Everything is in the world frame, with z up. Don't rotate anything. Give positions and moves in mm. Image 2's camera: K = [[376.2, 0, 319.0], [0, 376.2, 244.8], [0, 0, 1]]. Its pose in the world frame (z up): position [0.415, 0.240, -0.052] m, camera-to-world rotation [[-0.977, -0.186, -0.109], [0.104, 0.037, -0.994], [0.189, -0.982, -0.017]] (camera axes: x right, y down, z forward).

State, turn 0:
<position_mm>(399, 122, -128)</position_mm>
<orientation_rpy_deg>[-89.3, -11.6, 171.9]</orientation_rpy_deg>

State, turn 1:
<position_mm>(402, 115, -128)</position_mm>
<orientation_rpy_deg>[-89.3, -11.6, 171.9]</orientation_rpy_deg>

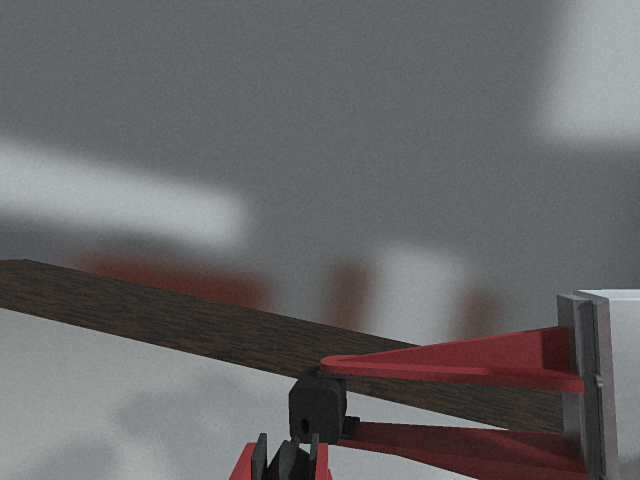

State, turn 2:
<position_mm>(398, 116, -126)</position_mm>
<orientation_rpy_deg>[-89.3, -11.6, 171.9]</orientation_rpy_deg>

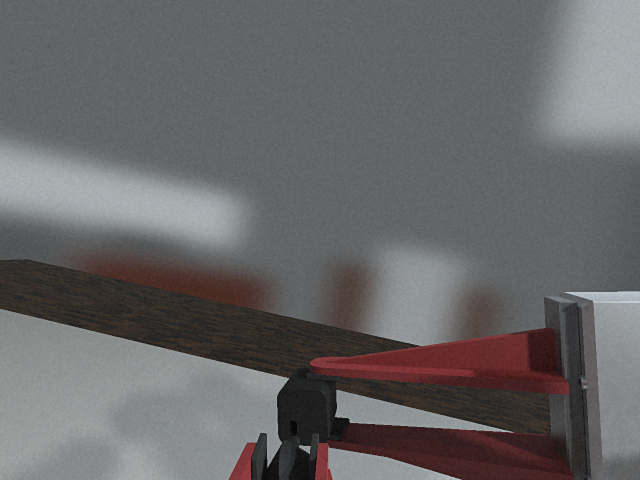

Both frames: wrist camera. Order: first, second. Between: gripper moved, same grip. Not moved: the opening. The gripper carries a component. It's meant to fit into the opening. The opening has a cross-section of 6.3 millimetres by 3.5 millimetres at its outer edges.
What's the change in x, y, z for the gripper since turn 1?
(-4, 1, 2)
